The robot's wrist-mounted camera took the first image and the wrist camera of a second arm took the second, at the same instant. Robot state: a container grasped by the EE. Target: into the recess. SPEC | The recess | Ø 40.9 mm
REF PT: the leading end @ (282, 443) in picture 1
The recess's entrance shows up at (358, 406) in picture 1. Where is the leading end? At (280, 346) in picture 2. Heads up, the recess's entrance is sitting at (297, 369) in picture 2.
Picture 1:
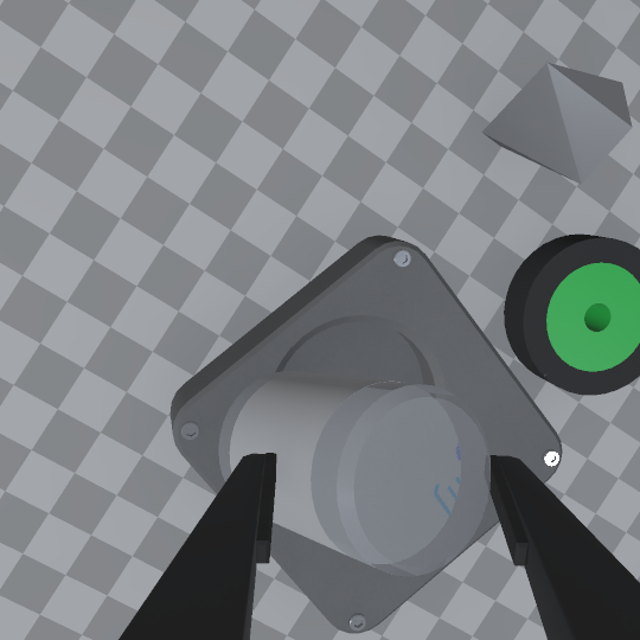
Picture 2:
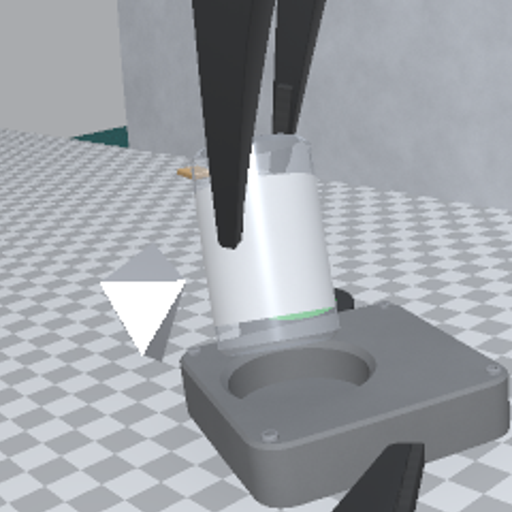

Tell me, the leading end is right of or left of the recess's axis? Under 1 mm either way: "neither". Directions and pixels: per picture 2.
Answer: Left
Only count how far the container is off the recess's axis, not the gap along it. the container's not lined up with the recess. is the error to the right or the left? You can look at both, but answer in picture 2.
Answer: to the left
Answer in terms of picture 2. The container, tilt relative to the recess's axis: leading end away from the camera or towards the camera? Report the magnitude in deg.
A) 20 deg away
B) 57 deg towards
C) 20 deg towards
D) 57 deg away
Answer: C
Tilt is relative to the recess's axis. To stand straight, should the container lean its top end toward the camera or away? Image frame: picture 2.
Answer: toward
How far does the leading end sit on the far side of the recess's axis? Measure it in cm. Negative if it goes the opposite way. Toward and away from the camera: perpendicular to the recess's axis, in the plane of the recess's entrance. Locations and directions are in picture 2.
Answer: -2.10
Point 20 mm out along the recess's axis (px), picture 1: (380, 431)
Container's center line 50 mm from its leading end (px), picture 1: (417, 479)
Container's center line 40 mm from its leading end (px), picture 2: (255, 192)
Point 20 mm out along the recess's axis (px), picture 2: (290, 303)
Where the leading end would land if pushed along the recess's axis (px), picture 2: (287, 403)
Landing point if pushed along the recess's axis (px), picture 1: (271, 422)
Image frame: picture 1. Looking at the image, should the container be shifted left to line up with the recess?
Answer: No
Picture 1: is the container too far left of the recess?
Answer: yes
